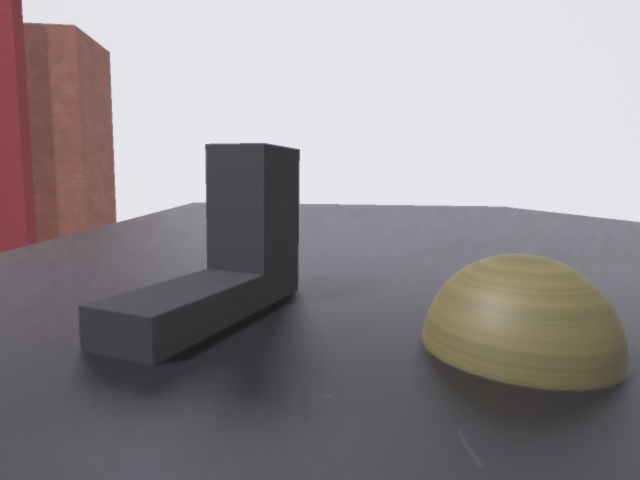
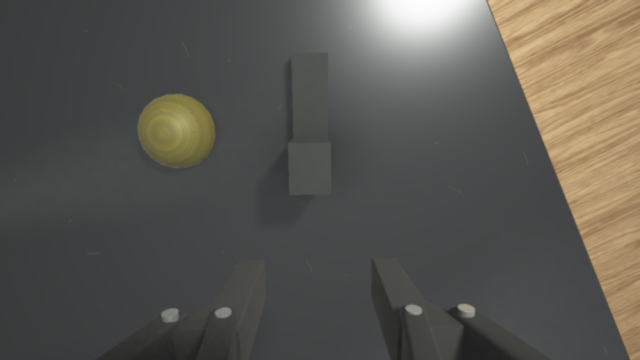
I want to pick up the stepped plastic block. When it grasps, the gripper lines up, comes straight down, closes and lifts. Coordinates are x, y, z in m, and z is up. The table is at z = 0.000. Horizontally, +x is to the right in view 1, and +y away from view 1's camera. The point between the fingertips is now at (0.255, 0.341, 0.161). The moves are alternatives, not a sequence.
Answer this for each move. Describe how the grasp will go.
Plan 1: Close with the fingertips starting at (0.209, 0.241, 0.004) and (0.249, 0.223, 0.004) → A finger hits the stepped plastic block on the way in.
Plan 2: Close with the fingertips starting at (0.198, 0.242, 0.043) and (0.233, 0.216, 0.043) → The fingers miss it, and close on air.
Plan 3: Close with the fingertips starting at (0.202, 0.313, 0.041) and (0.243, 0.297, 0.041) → A finger hits the stepped plastic block on the way in.
